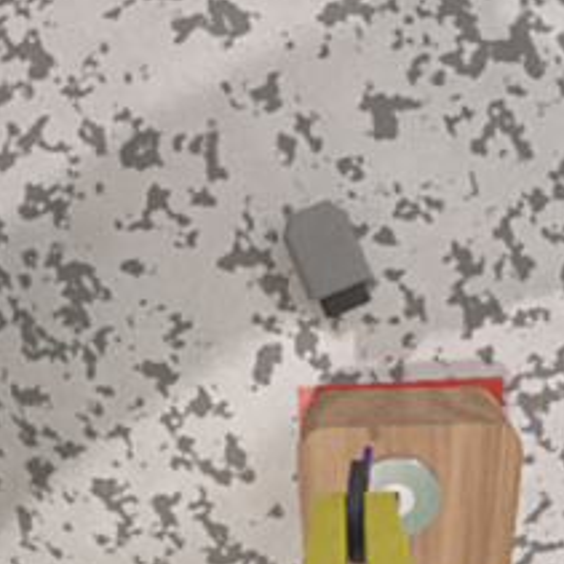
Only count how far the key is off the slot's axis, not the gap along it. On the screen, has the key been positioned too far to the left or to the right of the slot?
It has been positioned too far to the left.
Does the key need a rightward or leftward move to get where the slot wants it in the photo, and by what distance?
Rightward, 7 mm
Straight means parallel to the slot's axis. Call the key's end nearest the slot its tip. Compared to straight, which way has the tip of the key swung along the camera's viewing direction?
Away from the camera
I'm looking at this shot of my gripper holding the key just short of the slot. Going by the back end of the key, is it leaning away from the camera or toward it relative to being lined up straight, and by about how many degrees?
Toward the camera, 4°
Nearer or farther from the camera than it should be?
nearer
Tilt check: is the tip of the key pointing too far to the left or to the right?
right
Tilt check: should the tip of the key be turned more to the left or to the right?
left
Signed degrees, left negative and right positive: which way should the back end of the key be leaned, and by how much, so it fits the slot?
+6°
